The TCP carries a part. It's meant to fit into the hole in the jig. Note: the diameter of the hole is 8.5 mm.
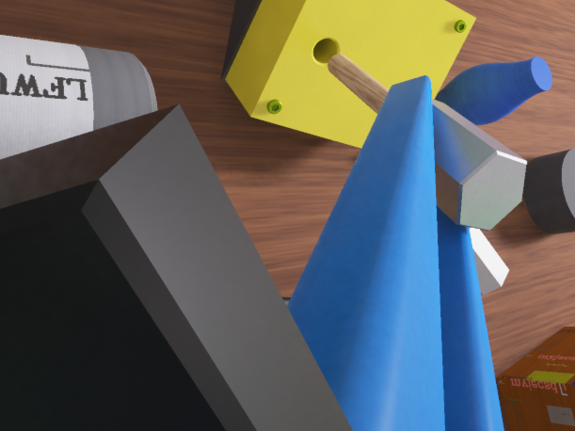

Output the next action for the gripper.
It's lined up and straight, so slide it straight in.
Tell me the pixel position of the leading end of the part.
(338, 64)
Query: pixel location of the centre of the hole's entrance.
(326, 51)
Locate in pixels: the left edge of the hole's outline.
(313, 54)
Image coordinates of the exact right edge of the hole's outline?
(338, 49)
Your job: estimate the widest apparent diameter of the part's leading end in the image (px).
22
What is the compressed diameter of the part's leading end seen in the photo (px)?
19
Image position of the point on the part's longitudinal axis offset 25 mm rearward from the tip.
(374, 94)
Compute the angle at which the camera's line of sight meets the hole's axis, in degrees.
29
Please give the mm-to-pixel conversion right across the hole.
3.0
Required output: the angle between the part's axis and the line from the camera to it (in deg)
31
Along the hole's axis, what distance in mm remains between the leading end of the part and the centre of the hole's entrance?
11 mm
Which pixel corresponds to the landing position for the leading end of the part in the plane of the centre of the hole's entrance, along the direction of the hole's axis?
(324, 53)
